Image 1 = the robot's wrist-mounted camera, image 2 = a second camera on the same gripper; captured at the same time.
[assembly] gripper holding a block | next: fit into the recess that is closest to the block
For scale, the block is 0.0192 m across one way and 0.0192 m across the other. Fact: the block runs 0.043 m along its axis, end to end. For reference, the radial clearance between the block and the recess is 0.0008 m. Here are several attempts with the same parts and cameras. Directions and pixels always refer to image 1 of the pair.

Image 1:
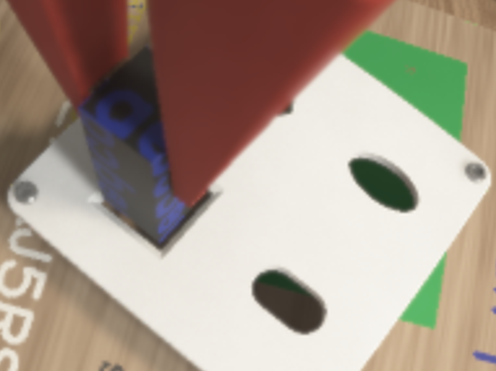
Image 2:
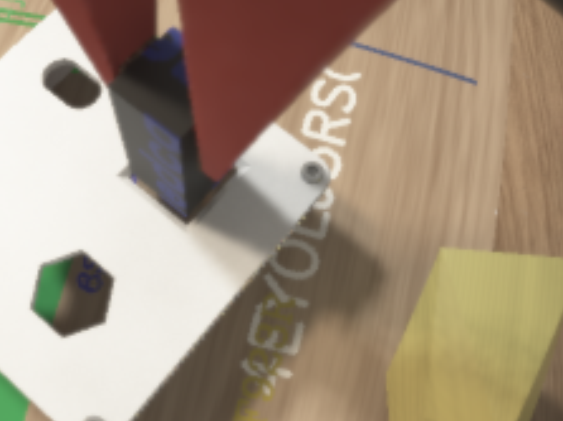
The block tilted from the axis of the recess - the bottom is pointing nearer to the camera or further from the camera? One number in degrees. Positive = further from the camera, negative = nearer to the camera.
0

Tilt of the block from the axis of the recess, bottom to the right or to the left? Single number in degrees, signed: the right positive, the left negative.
0

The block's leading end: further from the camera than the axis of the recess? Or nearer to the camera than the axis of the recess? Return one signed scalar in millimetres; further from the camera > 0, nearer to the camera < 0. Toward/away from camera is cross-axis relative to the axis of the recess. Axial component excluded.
0.0

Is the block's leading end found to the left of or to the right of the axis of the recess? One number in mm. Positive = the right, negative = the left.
0.0

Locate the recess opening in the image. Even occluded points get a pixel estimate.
(156, 194)

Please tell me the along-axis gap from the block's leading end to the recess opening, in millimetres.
1.2

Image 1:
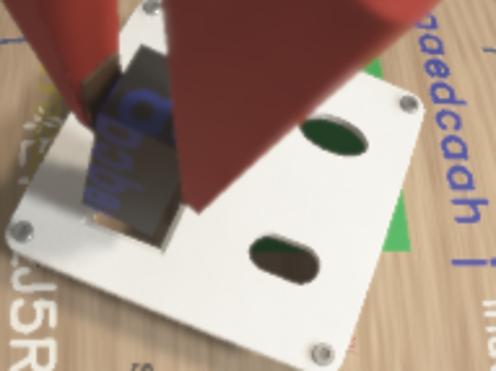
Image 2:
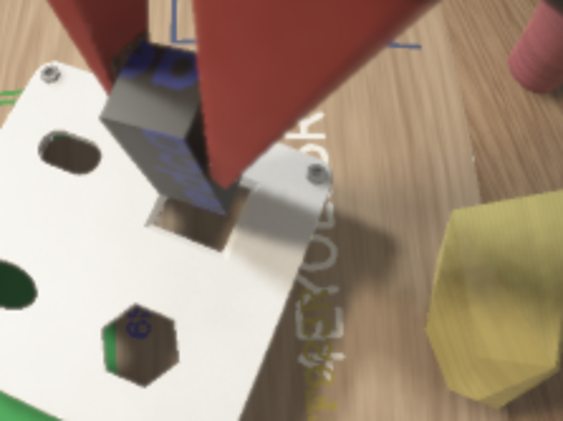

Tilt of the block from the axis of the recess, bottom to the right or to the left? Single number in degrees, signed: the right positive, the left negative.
-12

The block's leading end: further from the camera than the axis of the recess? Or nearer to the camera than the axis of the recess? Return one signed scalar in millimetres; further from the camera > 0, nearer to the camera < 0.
-3.2

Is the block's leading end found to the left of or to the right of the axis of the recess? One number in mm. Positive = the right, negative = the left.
-1.6

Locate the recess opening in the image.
(140, 200)

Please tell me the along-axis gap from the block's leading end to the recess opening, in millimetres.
15.3

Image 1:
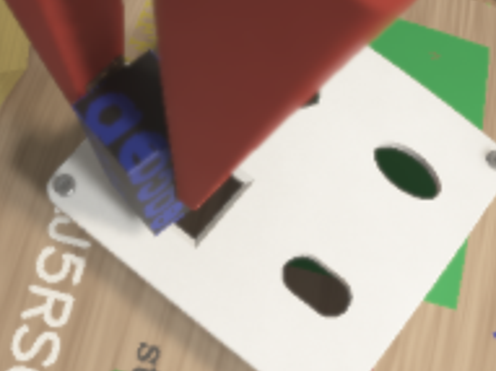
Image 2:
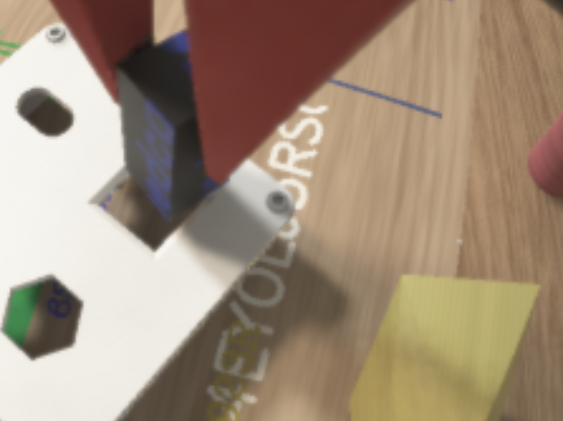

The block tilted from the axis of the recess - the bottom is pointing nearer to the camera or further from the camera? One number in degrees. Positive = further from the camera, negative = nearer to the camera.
1

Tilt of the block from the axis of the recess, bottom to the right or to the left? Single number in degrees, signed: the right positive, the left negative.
2

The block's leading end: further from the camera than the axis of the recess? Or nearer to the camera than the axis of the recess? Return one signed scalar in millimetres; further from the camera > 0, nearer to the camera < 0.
-2.2

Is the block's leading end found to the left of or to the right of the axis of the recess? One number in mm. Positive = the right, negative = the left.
-7.0

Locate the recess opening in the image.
(189, 185)

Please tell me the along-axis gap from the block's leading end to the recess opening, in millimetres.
8.1
